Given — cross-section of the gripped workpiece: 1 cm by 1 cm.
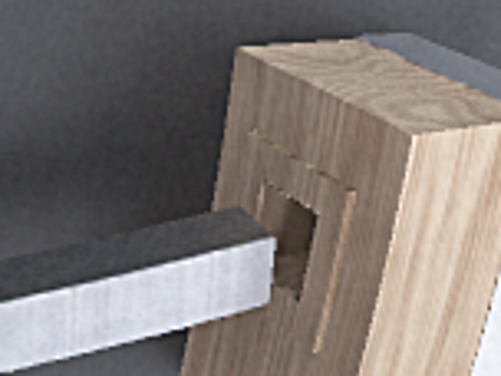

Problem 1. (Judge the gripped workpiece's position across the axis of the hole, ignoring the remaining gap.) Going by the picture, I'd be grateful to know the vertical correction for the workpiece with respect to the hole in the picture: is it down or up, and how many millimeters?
Up, 1 mm
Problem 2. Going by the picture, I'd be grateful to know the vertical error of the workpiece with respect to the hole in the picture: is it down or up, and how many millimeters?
Down, 1 mm
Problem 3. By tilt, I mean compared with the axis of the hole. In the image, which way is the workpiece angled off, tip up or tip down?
Tip up
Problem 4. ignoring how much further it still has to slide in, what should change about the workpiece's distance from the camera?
make it farther
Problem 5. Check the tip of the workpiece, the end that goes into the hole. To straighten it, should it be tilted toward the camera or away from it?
Away from it
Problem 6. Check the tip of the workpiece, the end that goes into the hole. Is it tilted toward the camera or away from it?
Toward the camera
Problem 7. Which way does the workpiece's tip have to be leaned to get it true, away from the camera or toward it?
Away
